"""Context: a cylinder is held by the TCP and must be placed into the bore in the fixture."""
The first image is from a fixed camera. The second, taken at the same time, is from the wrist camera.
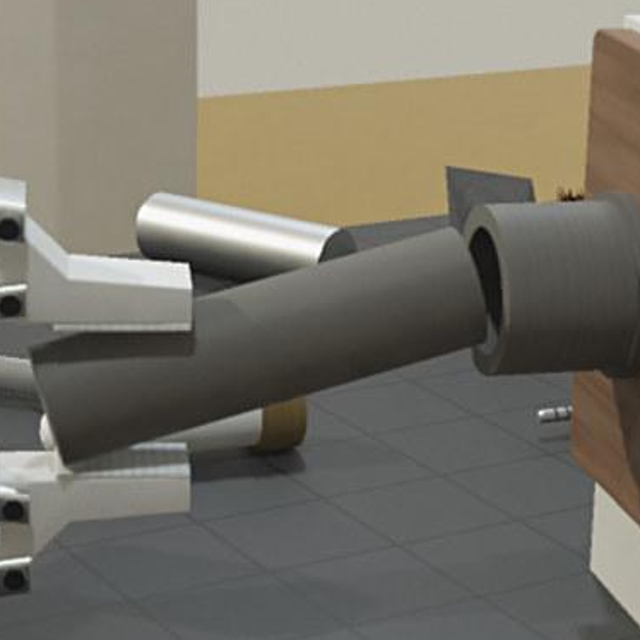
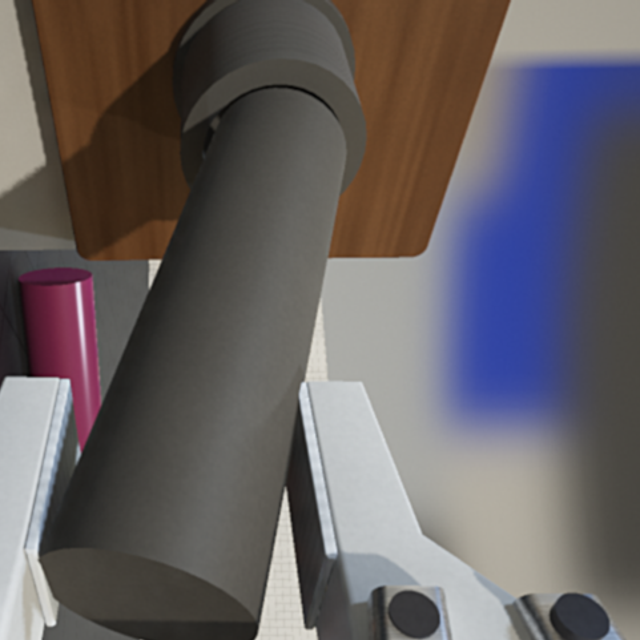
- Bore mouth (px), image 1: [483, 290]
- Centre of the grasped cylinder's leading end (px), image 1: [466, 285]
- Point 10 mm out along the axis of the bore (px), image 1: [436, 292]
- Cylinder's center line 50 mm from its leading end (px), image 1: [234, 352]
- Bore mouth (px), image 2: [272, 152]
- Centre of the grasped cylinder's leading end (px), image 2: [278, 154]
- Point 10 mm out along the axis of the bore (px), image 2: [276, 182]
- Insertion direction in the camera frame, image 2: [0.02, -0.78, 0.62]
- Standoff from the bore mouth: 3 mm
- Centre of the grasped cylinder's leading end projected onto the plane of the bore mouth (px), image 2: [276, 144]
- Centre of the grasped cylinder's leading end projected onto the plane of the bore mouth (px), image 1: [481, 284]

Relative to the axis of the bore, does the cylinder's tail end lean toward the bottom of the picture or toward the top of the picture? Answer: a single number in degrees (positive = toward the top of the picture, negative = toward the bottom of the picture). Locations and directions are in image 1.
-13

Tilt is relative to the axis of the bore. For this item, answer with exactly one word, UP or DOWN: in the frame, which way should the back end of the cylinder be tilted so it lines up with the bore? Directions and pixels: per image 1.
UP

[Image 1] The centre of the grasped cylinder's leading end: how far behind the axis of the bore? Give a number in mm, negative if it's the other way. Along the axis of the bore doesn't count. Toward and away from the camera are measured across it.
1

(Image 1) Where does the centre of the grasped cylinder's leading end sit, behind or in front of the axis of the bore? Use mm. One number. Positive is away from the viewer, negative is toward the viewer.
1

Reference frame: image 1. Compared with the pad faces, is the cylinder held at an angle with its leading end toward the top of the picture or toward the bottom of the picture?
Up

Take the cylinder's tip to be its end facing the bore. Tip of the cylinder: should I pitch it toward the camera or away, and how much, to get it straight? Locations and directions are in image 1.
Away, 4°

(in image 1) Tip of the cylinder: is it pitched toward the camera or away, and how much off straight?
Toward, 4°

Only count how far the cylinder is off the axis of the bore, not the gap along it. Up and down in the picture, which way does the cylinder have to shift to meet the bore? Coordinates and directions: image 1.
Down

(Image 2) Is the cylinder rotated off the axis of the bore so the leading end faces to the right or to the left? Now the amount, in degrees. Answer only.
Right, 14°

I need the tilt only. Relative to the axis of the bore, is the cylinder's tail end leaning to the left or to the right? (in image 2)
Left
